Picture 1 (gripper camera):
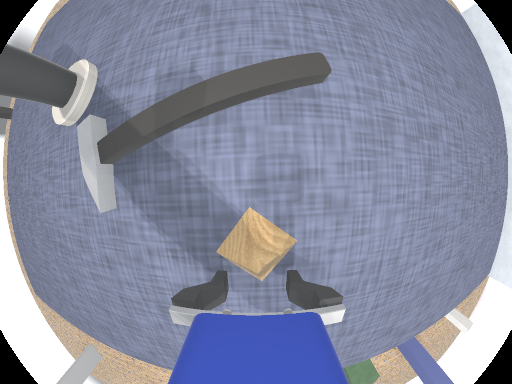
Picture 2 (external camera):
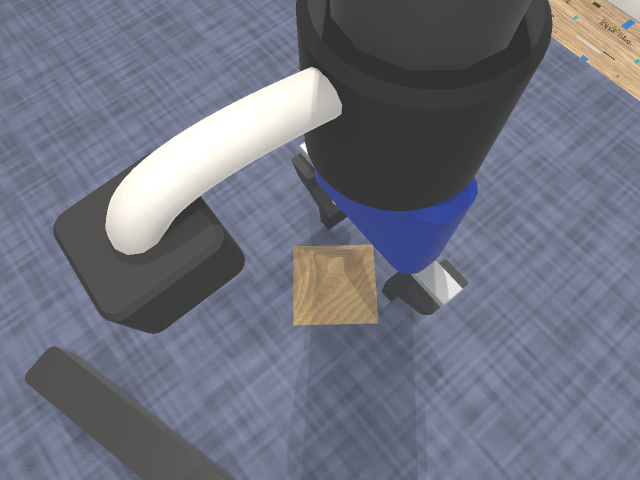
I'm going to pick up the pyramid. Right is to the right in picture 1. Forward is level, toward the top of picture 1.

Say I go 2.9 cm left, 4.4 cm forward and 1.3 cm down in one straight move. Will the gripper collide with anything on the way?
Yes
